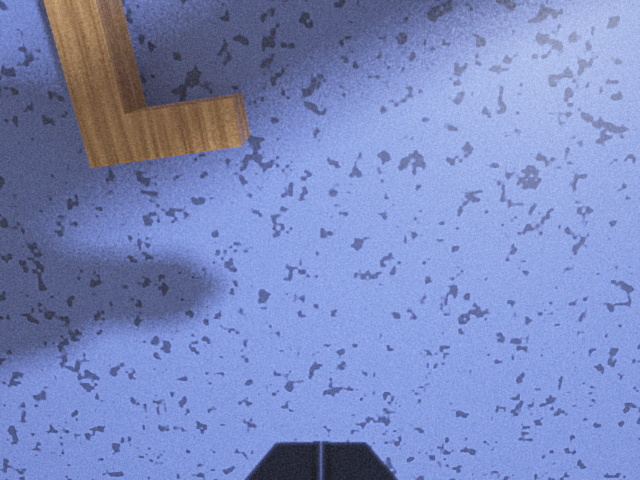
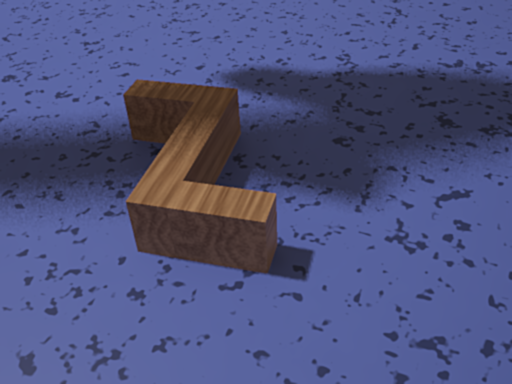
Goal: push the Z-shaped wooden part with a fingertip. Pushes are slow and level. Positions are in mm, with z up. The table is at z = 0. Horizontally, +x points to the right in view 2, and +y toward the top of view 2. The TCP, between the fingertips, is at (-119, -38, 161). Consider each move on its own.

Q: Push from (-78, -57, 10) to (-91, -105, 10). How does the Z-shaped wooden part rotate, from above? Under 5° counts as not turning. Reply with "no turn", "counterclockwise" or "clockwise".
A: counterclockwise

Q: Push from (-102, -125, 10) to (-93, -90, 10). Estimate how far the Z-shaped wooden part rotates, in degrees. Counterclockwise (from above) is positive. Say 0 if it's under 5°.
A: -12
